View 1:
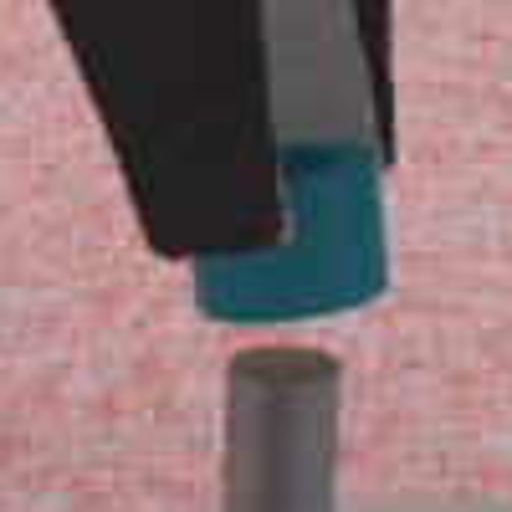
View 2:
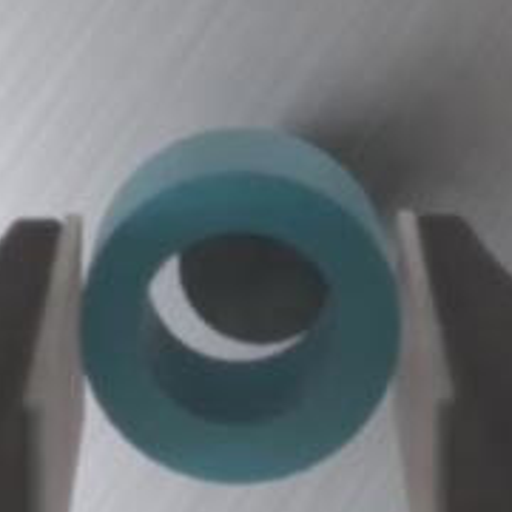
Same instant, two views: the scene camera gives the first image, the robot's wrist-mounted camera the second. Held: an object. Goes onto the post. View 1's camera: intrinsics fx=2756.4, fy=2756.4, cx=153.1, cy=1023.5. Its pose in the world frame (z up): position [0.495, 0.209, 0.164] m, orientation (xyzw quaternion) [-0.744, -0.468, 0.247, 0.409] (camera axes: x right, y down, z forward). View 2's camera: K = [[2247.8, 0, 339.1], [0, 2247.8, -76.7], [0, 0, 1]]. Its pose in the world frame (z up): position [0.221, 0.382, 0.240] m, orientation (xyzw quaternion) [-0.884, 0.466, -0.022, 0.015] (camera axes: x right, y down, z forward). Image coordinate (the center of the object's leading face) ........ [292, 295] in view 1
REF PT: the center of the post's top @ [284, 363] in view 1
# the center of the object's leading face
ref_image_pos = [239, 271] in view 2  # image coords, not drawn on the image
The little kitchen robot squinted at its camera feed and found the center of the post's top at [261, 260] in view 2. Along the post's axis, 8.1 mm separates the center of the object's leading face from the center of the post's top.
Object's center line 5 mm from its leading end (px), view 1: [288, 255]
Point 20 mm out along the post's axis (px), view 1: [291, 203]
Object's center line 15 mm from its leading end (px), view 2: [239, 325]
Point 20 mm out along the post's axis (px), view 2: [258, 287]
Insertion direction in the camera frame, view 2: [-0.02, 0.05, 1.00]
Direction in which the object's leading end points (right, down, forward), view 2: [-0.04, -0.12, 0.99]
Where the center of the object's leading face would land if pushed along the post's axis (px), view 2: [241, 261]
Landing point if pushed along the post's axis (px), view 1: [290, 359]
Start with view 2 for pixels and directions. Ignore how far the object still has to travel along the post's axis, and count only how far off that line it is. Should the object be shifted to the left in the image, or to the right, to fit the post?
It should be shifted to the right.
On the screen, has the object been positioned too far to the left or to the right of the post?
It has been positioned too far to the left.
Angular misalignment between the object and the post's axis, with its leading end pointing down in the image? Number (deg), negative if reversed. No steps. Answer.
-10
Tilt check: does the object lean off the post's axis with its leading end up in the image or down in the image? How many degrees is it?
Up, 10 degrees
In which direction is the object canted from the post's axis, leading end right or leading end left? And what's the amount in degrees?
Left, 1 degree
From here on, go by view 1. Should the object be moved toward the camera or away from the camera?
toward the camera
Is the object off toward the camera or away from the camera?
away from the camera
